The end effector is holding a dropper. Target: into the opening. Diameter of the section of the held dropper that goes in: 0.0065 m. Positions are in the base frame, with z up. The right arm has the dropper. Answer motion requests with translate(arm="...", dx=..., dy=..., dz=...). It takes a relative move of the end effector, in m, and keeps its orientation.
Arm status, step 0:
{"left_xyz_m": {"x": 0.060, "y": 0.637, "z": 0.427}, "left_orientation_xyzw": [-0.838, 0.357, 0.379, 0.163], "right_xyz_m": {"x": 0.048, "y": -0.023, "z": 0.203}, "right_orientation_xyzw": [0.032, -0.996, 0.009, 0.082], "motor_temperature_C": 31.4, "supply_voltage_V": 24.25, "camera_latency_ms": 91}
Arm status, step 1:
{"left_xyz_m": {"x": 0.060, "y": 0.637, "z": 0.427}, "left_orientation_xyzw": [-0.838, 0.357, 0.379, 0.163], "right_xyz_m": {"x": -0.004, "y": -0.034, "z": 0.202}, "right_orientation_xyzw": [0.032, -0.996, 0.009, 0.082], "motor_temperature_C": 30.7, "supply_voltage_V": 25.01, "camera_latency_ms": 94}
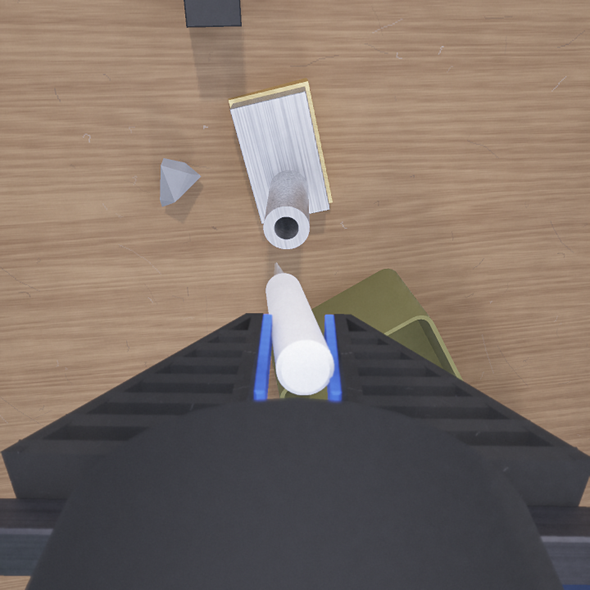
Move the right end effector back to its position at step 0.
translate(arm="right", dx=0.052, dy=0.011, dz=0.001)
